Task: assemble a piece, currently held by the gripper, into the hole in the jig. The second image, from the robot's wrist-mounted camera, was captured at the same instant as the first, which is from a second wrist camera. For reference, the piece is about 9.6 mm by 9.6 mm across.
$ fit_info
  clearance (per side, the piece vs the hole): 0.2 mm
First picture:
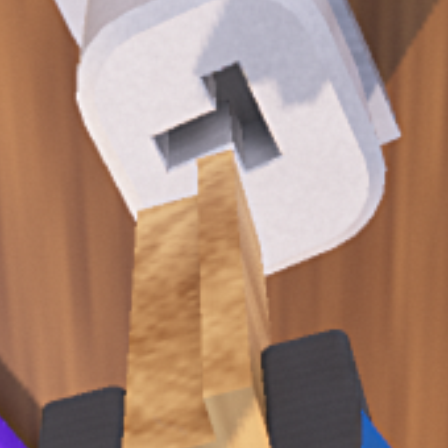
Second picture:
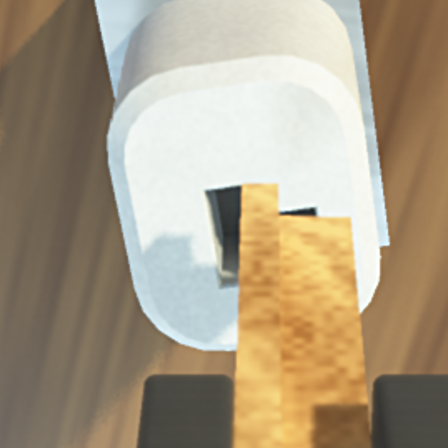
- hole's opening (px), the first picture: [210, 132]
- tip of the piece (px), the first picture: [194, 212]
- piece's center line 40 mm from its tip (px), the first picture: [199, 438]
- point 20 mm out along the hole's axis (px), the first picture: [216, 227]
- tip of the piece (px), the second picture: [296, 232]
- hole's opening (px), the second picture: [265, 232]
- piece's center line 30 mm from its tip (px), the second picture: [302, 429]
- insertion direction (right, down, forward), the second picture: [0.00, -0.47, 0.88]
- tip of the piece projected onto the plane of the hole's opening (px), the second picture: [294, 195]
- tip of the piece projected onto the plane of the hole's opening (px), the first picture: [193, 176]
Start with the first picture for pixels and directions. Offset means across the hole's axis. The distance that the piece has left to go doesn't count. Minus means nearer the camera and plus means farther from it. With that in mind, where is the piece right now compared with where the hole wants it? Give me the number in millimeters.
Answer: +4.3 mm
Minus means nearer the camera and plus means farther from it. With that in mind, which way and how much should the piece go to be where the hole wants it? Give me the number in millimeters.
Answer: -4.3 mm
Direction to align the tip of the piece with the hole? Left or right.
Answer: right
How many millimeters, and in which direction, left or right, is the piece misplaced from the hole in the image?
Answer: 1.8 mm, left
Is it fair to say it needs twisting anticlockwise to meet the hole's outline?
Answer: Yes
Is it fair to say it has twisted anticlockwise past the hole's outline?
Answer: No
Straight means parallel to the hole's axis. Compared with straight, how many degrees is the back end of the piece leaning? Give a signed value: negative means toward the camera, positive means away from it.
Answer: -3°
